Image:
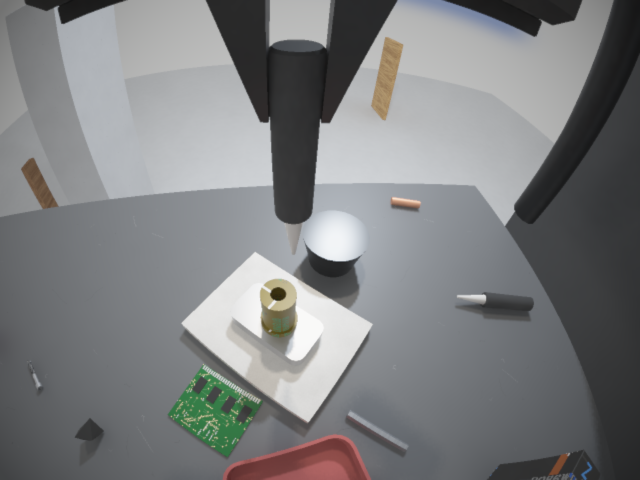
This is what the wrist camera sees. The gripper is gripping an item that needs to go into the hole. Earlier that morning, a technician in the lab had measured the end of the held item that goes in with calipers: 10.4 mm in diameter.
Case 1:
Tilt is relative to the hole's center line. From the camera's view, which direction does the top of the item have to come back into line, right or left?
Right

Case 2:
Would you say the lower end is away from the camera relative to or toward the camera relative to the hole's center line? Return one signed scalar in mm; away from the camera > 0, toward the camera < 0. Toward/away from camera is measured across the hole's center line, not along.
-1.0

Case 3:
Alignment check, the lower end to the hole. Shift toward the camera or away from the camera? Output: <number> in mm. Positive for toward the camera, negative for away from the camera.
-1.0

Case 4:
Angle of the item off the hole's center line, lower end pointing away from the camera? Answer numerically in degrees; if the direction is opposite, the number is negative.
5

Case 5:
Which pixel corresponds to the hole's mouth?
[278, 294]

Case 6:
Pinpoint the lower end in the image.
[293, 253]

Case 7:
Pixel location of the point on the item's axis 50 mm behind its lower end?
[293, 183]

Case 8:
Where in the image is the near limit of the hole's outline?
[278, 301]

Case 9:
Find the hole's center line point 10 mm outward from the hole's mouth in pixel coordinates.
[277, 286]

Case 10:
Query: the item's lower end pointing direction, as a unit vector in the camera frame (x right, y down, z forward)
[-0.07, 0.59, 0.80]

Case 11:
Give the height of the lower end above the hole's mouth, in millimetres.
44.3 mm

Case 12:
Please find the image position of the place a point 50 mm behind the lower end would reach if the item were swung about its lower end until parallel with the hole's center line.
[298, 176]
